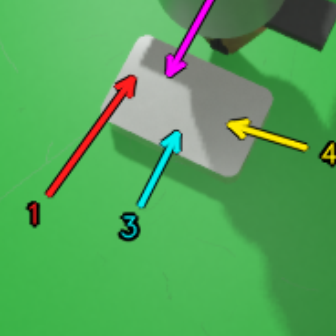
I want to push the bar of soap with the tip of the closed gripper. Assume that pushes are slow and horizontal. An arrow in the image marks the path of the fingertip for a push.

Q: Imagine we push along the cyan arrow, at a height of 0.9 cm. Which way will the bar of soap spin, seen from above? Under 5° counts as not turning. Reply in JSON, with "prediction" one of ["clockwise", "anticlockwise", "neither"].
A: {"prediction": "neither"}

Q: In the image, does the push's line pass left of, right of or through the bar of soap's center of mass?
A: Through it

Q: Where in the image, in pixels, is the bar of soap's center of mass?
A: (188, 110)

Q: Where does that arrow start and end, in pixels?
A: From (140, 204) to (176, 134)
